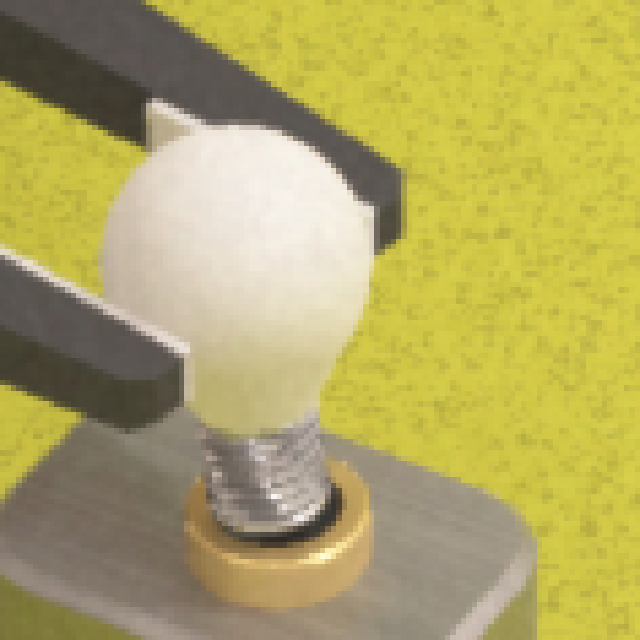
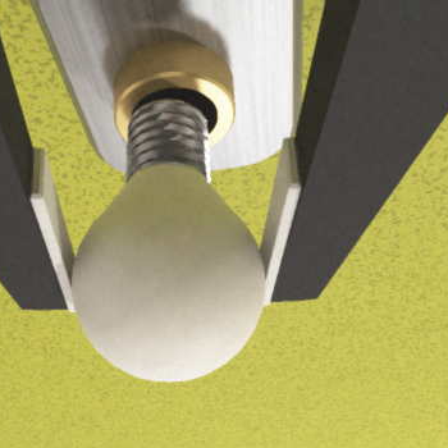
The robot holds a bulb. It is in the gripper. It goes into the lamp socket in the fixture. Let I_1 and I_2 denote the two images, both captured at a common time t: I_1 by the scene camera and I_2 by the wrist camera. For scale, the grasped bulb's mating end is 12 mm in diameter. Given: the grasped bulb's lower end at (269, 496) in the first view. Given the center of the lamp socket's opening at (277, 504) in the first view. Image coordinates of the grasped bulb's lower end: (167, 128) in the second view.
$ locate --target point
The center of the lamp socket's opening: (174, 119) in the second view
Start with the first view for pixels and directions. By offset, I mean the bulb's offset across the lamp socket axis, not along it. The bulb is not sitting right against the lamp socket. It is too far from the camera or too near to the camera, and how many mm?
Too near to the camera, by 0.8 mm.
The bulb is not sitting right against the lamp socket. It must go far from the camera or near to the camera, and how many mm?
Far from the camera, by 0.8 mm.
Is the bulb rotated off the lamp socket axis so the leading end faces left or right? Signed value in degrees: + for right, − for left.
4.7
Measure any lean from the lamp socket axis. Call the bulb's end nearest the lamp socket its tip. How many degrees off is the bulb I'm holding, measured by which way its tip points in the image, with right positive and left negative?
4.7°
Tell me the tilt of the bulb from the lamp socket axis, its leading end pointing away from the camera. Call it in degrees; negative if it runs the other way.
-2.4
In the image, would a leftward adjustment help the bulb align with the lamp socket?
No
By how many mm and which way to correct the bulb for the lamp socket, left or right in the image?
0.7 mm right
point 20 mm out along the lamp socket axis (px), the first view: (270, 337)
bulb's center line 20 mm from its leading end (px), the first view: (244, 325)
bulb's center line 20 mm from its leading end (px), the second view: (168, 242)
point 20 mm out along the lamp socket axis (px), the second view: (179, 238)
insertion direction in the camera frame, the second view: [-0.02, -0.94, 0.33]
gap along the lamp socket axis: 1.6 mm
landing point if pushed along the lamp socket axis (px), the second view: (167, 119)
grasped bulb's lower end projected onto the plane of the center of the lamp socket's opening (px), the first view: (269, 509)
